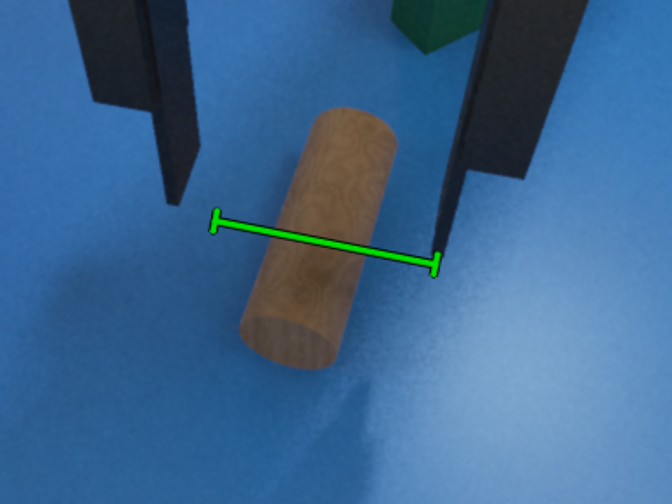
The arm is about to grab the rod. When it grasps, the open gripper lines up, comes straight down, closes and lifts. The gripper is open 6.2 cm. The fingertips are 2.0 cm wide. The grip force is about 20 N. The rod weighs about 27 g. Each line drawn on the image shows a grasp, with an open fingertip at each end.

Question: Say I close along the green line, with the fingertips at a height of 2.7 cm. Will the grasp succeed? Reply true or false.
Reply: false
